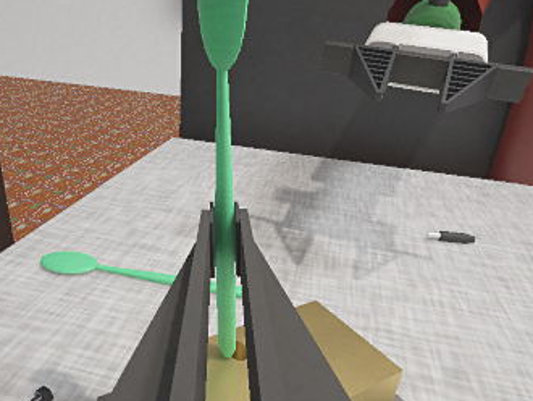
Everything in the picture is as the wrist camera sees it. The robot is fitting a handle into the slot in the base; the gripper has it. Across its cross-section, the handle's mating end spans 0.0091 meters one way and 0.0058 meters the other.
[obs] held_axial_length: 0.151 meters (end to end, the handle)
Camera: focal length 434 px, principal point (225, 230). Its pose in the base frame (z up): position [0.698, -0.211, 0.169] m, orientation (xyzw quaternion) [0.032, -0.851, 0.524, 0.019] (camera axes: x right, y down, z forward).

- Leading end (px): (226, 353)
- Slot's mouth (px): (237, 350)
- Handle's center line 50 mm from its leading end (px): (225, 243)
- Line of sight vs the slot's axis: 48 degrees
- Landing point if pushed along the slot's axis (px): (226, 354)
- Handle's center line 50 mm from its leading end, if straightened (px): (236, 247)
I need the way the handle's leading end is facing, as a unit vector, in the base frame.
[-0.08, 0.06, -0.99]
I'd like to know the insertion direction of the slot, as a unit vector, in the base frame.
[0.00, 0.00, -1.00]
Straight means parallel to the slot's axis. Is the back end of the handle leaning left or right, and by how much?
Left, 5°
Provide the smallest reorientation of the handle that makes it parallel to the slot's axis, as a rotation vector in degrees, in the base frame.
[-3, -5, 0]
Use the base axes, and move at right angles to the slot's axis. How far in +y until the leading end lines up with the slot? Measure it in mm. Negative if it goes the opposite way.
-3
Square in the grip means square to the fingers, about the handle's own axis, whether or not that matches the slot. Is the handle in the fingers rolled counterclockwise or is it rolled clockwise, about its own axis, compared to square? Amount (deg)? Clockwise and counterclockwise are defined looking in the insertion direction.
Counterclockwise, 30 degrees
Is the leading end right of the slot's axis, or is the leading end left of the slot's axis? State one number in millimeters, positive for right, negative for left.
-4
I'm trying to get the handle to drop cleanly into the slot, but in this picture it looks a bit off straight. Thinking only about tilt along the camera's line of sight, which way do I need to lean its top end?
Toward the camera
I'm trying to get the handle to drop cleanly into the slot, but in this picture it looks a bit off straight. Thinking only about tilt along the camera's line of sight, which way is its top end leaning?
Away from the camera
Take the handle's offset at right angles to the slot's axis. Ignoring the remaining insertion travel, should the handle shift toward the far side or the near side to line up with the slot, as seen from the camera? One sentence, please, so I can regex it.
It should shift toward the far side.
